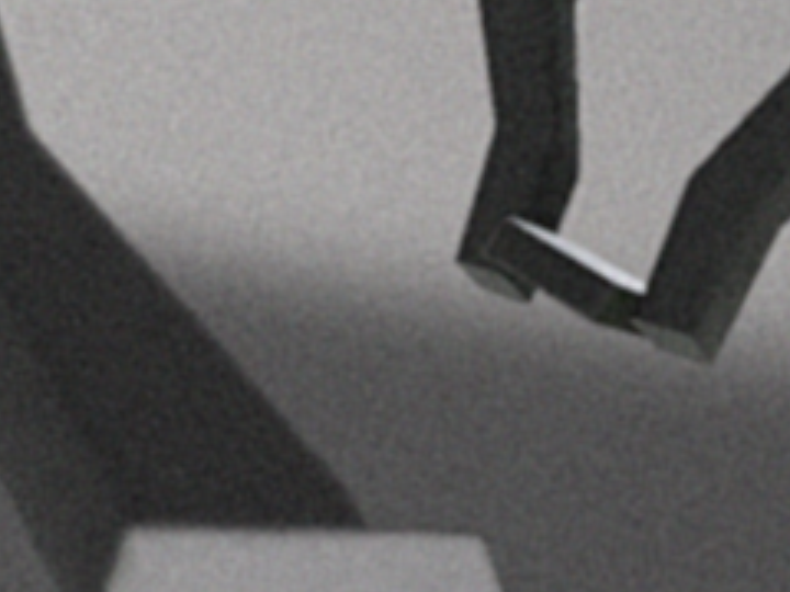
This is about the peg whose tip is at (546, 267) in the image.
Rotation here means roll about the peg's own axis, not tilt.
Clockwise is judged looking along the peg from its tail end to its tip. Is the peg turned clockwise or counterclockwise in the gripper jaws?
counterclockwise
